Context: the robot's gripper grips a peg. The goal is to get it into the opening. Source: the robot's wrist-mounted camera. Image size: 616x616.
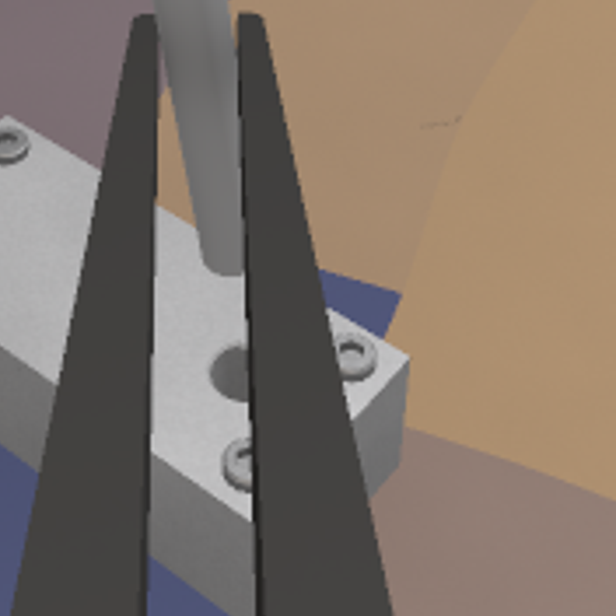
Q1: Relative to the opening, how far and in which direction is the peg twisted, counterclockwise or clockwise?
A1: It's twisted 40° counterclockwise.
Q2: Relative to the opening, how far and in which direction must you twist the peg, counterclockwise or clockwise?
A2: Twist it 40° clockwise.
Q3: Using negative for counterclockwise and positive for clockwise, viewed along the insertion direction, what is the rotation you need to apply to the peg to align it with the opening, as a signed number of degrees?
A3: +40°
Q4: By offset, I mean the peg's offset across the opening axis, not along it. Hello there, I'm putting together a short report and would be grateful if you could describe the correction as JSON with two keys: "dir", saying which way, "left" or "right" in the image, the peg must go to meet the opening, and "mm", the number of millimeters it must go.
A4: {"dir": "right", "mm": 1.5}
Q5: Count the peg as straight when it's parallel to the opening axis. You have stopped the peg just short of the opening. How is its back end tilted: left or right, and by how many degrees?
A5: Left, 8°
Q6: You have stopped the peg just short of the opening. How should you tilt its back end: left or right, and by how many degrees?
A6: Right, 8°
